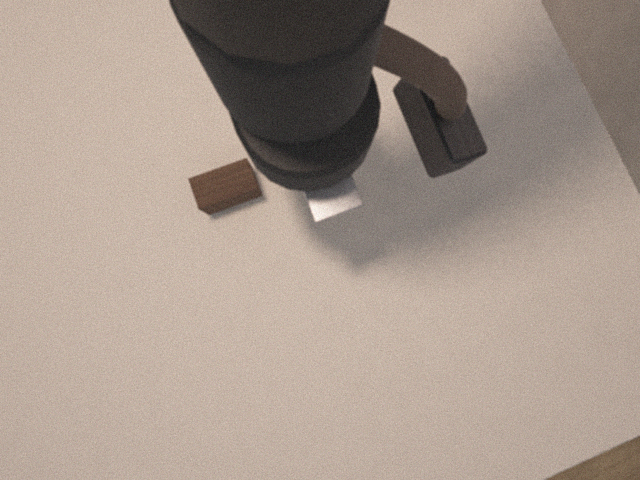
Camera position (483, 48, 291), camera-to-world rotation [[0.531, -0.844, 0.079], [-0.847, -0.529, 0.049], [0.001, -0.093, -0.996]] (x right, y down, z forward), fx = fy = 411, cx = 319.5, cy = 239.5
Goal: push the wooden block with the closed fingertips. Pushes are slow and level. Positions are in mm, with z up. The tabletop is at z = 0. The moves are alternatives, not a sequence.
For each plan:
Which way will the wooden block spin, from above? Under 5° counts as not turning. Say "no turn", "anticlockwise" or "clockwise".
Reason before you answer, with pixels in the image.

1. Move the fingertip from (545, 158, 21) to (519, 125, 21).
Center of mass: (227, 187)
Path: (230, 114) to (251, 170)
Looking along the push, its line passes 20 mm left of the center of mass.
Pushing on the left turns it clockwise.
Answer: clockwise

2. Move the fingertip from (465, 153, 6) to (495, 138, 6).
Center of mass: (227, 187)
Path: (179, 220) to (221, 194)
The line of the push goes through the center of mass.
That leaves almost no lever to turn it.
Answer: no turn

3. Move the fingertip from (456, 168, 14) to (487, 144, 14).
Center of mass: (227, 187)
Path: (149, 217) to (203, 197)
Looking along the push, its line passes 1 mm right of the center of mass.
That leaves almost no lever to turn it.
Answer: no turn

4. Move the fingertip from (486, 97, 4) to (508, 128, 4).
Center of mass: (227, 187)
Path: (262, 236) to (243, 187)
Looking along the push, its line passes 10 mm right of the center of mass.
Pushing on the right turns it counterclockwise.
Answer: anticlockwise

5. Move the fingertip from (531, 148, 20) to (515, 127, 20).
Center of mass: (227, 187)
Path: (232, 139) to (245, 175)
Looking along the push, its line passes 15 mm left of the center of mass.
Pushing on the left turns it clockwise.
Answer: clockwise

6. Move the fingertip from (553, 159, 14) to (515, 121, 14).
Center of mass: (227, 187)
Path: (238, 108) to (254, 181)
Looking along the push, its line passes 19 mm left of the center of mass.
Pushing on the left turns it clockwise.
Answer: clockwise
